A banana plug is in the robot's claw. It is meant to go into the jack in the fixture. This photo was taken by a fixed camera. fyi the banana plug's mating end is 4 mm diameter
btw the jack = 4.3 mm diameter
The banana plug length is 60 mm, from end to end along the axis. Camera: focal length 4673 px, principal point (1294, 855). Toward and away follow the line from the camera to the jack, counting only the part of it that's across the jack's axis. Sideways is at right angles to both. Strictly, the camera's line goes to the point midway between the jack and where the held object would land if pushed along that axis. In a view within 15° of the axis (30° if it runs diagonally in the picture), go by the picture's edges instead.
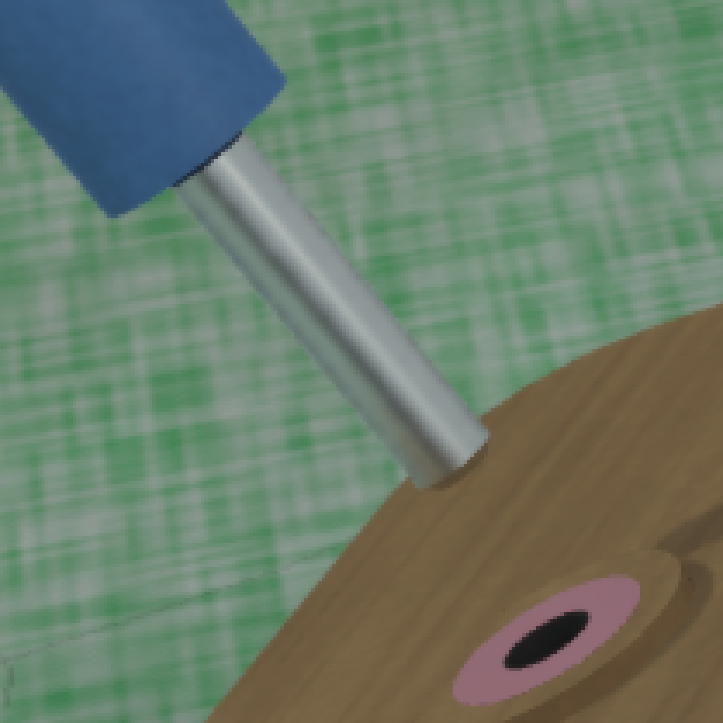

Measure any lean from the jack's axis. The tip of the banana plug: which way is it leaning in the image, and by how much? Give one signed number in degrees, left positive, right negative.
-7°
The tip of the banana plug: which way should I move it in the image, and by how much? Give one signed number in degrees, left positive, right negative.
7°
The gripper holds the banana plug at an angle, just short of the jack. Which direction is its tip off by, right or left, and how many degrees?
Right, 7 degrees
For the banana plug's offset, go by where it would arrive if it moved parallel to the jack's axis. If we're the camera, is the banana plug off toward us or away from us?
away from us
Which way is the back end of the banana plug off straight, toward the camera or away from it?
Away from the camera, by 5°.
